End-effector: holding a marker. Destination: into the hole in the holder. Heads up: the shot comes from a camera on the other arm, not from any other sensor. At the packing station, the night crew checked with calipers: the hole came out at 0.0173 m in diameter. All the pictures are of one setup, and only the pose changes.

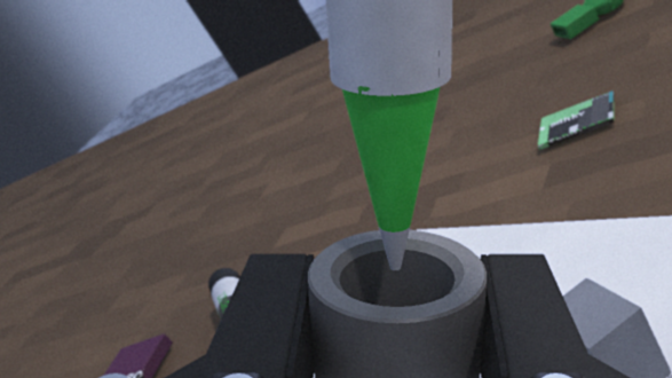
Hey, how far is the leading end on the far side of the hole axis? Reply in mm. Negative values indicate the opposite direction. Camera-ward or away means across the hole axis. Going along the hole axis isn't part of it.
-2.0

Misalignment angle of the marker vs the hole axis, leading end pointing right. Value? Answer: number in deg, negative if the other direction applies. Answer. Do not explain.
1
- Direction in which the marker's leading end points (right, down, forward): [0.02, 0.84, 0.54]

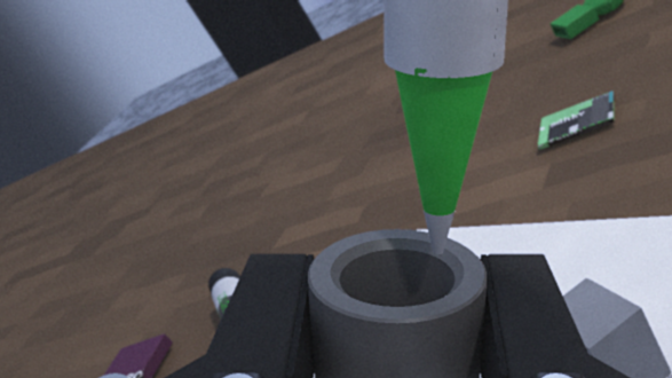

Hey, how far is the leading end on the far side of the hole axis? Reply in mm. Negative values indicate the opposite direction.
0.4

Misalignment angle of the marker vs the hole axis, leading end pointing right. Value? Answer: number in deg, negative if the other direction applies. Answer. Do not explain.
0
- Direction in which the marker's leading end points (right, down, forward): [0.00, 0.85, 0.53]

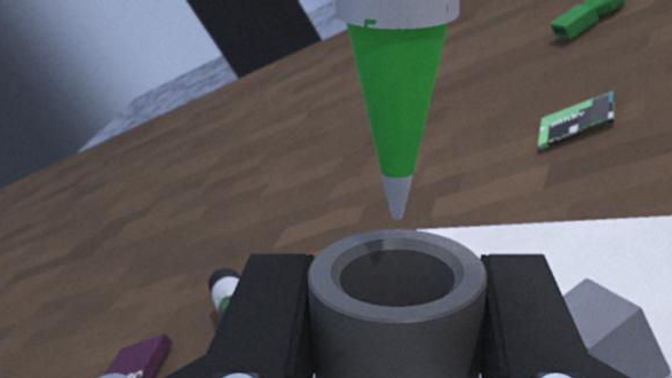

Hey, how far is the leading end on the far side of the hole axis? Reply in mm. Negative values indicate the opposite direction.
0.0

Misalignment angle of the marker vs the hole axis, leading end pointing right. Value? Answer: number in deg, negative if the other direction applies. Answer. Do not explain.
0
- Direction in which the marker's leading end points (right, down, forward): [0.00, 0.85, 0.53]

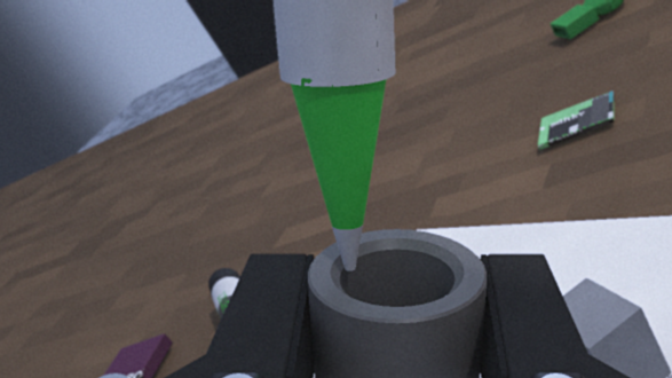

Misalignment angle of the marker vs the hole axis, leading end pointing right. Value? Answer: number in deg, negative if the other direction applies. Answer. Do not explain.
2
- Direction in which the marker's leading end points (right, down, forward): [0.03, 0.90, 0.43]

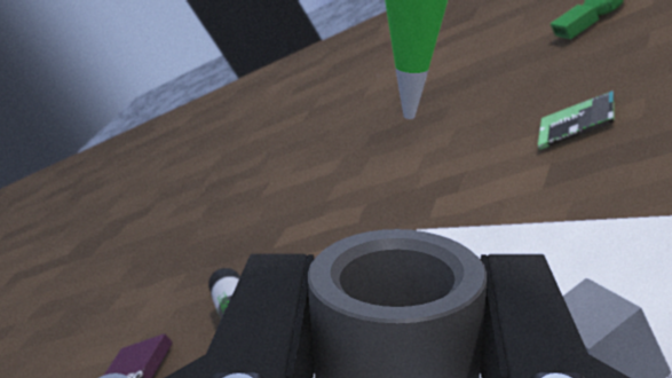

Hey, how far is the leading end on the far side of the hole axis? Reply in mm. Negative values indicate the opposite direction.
6.2

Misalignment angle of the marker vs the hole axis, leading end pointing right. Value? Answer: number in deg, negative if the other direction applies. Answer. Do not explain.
-3
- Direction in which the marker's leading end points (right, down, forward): [-0.05, 0.82, 0.56]

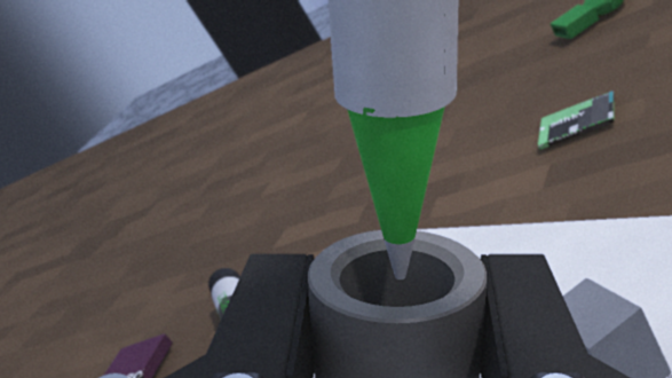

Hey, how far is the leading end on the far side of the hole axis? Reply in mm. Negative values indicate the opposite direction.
-2.2

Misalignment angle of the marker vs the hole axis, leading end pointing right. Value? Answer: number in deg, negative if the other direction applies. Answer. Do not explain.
1
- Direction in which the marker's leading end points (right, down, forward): [0.02, 0.81, 0.59]

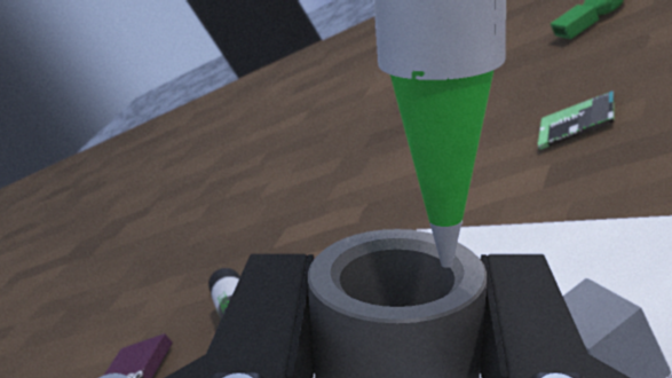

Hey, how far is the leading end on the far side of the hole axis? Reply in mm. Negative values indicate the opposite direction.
-6.1

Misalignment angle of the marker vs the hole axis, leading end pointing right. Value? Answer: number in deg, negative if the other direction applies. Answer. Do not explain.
3
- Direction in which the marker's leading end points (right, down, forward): [0.06, 0.85, 0.52]

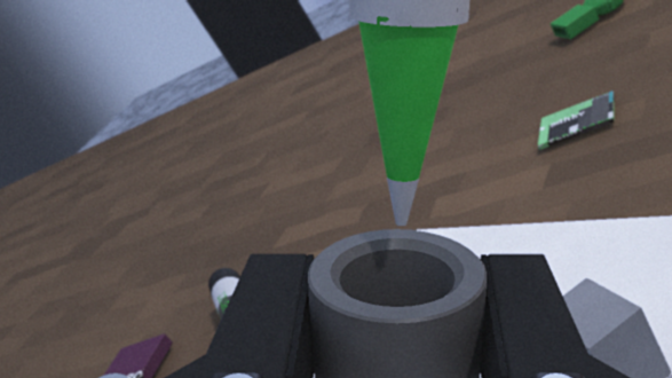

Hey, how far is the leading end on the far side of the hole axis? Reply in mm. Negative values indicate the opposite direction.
0.1

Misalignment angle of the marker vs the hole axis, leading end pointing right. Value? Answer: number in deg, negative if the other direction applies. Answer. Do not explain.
-2
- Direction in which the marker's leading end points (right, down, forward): [-0.03, 0.90, 0.44]
